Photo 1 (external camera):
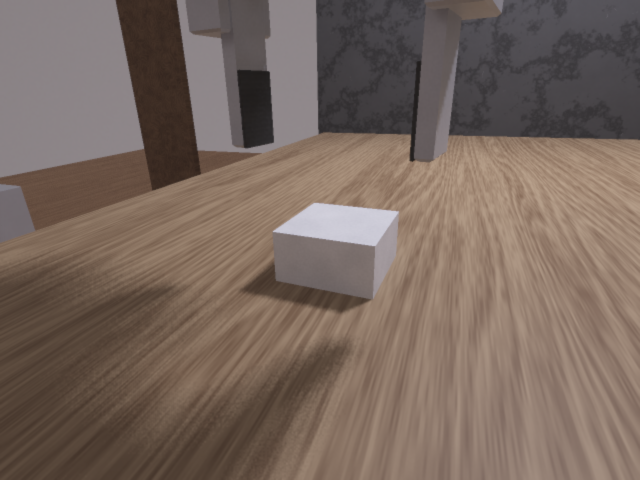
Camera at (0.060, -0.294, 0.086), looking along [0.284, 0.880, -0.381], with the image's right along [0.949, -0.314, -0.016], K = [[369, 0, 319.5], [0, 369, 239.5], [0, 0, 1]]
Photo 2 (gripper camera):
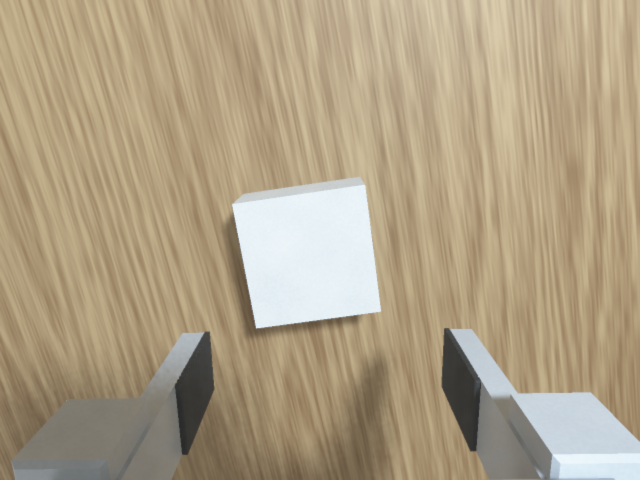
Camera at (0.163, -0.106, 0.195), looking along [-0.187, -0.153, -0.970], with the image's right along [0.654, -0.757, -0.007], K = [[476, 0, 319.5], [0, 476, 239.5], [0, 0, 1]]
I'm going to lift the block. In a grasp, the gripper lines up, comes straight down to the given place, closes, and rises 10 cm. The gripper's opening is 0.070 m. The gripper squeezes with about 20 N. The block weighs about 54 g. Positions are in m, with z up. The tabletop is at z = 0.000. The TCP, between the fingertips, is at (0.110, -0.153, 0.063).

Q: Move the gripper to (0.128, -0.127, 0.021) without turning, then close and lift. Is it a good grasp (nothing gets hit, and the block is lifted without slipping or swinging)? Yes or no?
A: Yes

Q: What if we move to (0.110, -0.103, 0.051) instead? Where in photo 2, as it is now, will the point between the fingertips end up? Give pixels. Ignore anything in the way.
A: (204, 243)

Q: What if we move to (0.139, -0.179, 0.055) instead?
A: (447, 334)

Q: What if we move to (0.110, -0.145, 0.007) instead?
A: (310, 281)

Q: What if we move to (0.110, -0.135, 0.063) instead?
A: (280, 325)
